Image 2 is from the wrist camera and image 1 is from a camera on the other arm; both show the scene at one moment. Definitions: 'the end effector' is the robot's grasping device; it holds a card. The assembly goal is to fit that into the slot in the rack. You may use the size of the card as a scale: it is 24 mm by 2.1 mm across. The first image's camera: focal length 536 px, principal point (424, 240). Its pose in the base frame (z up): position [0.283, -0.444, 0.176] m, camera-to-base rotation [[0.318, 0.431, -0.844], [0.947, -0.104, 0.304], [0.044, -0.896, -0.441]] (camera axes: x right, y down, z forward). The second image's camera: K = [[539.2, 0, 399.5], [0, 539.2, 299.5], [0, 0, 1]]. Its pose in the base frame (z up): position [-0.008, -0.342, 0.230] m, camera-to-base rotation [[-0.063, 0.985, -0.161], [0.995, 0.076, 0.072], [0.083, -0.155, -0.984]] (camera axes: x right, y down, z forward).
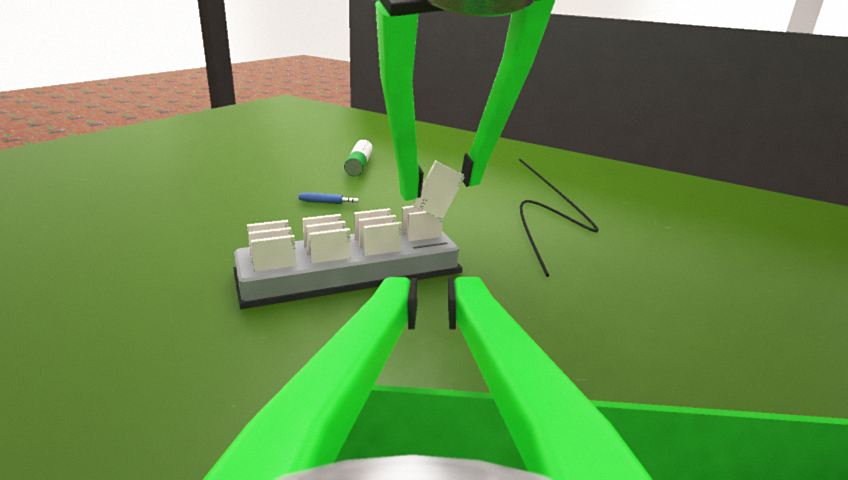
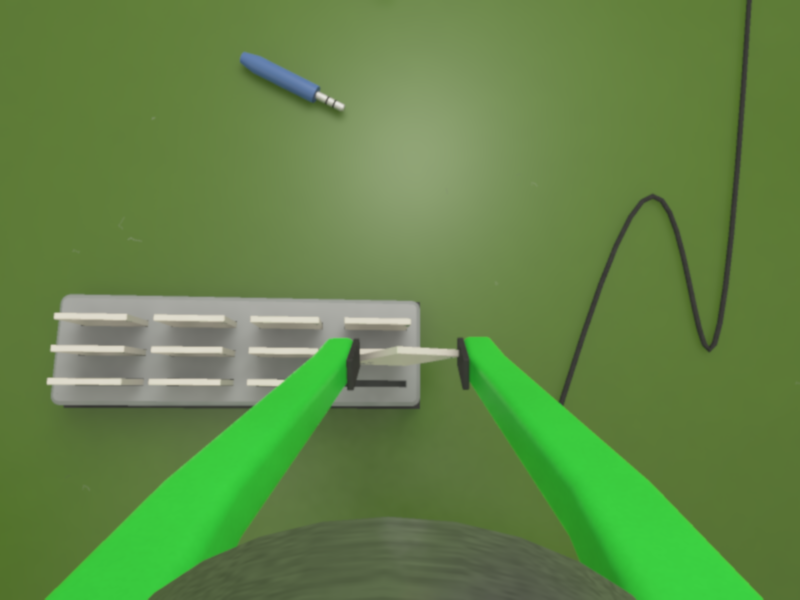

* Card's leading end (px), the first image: (427, 212)
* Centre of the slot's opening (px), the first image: (430, 245)
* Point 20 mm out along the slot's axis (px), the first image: (432, 217)
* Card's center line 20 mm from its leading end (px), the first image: (441, 185)
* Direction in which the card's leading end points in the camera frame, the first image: [-0.46, 0.87, 0.17]
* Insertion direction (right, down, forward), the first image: [-0.04, 0.90, 0.44]
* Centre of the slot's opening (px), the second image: (375, 383)
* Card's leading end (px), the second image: (376, 361)
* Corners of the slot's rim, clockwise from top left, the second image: (343, 379), (406, 380), (406, 387), (343, 386)
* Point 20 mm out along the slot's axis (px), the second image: (377, 383)
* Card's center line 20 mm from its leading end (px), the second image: (408, 355)
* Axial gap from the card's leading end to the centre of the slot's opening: 20.3 mm
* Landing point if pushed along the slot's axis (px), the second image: (374, 364)
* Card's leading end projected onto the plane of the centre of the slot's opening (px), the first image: (426, 240)

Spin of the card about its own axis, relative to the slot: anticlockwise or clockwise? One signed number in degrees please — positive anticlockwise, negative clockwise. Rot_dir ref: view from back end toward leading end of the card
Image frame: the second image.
+1

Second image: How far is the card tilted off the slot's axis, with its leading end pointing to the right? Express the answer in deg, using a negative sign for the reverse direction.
-28

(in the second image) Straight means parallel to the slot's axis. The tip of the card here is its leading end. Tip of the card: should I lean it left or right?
Right.

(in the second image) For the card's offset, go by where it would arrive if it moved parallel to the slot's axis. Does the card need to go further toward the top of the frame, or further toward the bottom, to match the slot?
Further toward the bottom

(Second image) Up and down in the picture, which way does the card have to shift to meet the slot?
Down

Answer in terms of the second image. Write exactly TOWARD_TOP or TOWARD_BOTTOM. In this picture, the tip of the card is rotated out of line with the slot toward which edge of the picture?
TOWARD_BOTTOM

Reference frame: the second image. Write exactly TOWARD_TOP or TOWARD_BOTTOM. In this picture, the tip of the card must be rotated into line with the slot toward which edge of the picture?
TOWARD_TOP

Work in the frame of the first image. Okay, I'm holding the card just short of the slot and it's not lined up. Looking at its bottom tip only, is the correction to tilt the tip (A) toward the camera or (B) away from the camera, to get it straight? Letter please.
B
